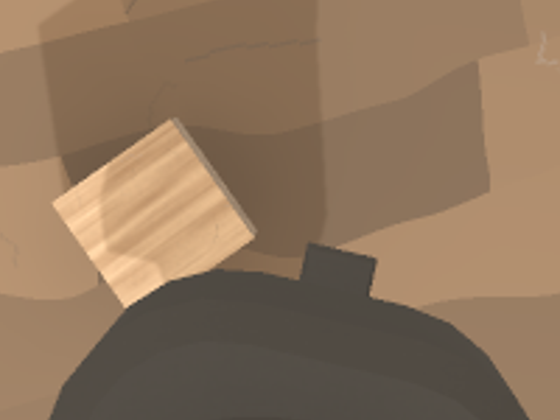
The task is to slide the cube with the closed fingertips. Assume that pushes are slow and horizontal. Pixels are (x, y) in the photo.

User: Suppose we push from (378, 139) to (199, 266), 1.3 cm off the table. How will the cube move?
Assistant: It slides, and turns clockwise by about 50° (seen from above).
